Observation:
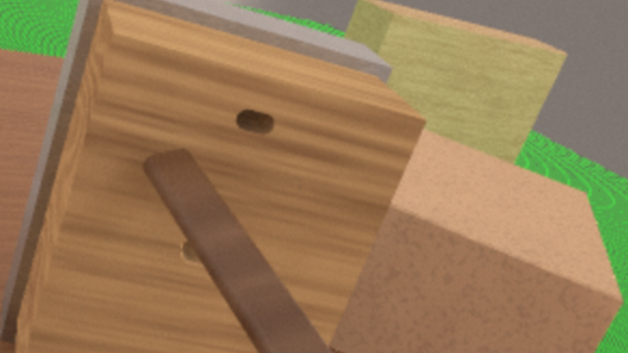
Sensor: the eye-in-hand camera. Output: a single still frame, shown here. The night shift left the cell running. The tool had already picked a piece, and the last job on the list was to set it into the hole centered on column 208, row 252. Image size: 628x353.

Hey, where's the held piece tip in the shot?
(167, 161)
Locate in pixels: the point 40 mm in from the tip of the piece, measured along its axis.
(278, 327)
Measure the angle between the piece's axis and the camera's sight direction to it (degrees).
42°
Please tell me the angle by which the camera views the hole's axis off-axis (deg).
29°
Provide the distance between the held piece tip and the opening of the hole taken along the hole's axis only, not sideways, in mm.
1.5 mm
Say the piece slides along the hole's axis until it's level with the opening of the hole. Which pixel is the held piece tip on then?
(165, 158)
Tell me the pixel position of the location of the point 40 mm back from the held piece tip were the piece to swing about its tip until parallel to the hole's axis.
(206, 279)
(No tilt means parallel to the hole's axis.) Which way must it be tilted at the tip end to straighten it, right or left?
right
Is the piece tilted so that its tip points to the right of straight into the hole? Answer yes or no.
no
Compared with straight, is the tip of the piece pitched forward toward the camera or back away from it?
The tip is pitched forward toward the camera.
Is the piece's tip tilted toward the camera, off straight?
Yes.
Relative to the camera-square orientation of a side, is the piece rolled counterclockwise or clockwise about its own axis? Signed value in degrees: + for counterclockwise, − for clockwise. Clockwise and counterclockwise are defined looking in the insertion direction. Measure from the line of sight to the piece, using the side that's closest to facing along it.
-29
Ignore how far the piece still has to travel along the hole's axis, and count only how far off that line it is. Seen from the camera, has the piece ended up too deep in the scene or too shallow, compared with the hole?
Too shallow
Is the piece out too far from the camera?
No
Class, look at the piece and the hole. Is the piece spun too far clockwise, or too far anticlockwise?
anticlockwise
